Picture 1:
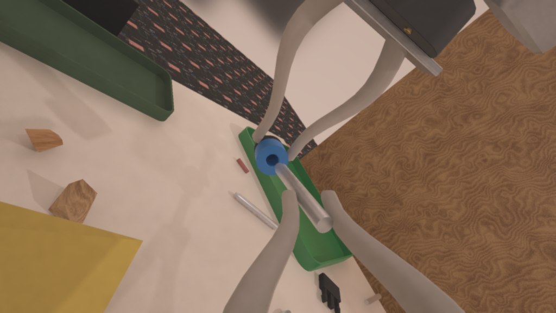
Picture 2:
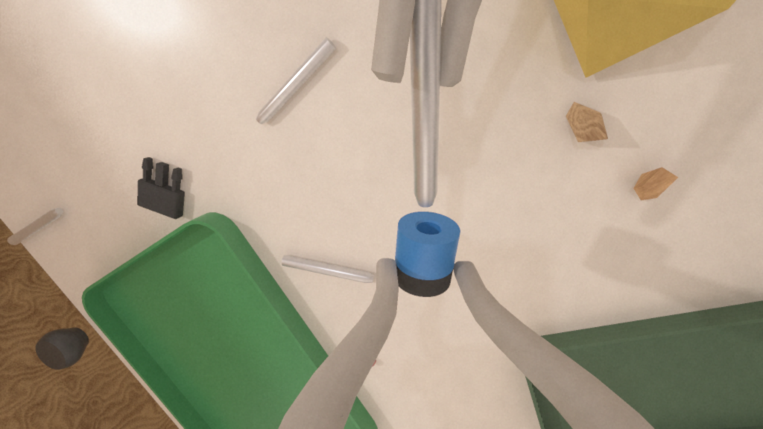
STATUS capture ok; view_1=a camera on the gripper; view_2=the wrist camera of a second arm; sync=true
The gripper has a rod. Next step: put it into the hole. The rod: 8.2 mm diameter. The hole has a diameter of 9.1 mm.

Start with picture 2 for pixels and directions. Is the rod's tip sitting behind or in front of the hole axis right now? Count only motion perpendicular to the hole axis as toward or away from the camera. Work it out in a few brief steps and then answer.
Picture 2: tip at [425, 203], hole at [428, 226]
Picture 1: tip at [278, 166], hole at [272, 160]
Let g be the gap along the axis, d the offset away from picture 2's camera, and s the offset to the right in picture 2
s ≈ -2.3 mm
In picture 2 it looks 8.1 mm out along the axis: 0.85 g + 0.52 d + 0.01 s = 8.1
In picture 1 it looks 2.9 mm across the axis (right is positive): -0.87 d - 0.48 s = 2.9
Solving: g = 10.8 mm, d = -2.1 mm
Answer: in front
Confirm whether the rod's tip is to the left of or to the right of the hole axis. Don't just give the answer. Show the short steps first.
Tip at [425, 203], hole at [428, 226]
Gap along the axis ≈ 10.7 mm
Pushed straight in, it lands at [422, 228]
Its miss has a component of 6.3 px to the left
Scale that way ≈ 2.74 px/mm
Offset = 6.3 / 2.74 = 2.3 mm
Answer: left
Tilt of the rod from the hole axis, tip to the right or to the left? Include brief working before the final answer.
Tip at [425, 203]
50 mm back along its center line: [425, 48]
If it were straight, that would be at [445, 46]
The difference has a component of 19.5 px to the left
At about 3.66 px/mm, that's 19.5 / 3.66 = 5.3 mm
Its back end leans asin(5.3 / 50) = 6° that way, so its tip points to the right
Answer: right
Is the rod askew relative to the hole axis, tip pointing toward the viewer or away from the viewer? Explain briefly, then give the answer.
If it were straight, the rod would be seen about 62° from end-on
It's seen about 56° from end-on
Its back end leans 62 - 56 = 6° toward the viewer, so its tip points away from the viewer
Answer: away
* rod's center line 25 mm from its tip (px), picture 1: [291, 182]
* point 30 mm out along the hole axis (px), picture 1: [278, 179]
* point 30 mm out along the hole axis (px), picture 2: [439, 149]
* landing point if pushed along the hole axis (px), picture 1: [276, 160]
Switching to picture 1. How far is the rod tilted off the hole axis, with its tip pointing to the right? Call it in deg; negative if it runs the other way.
-9
